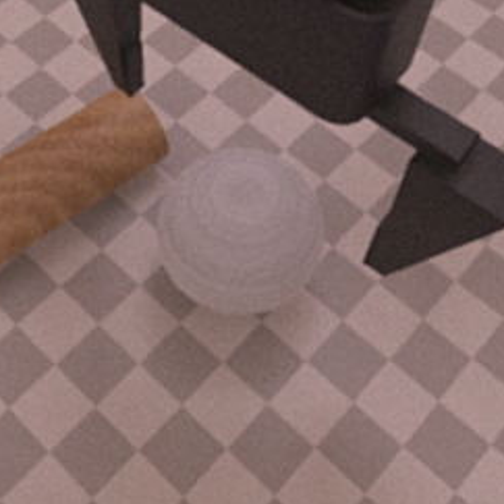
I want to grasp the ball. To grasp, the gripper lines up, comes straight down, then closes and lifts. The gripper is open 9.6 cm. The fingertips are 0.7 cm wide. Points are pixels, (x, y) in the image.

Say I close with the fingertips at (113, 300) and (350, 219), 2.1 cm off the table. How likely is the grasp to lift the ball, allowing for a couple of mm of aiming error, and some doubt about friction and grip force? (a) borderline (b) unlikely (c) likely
c
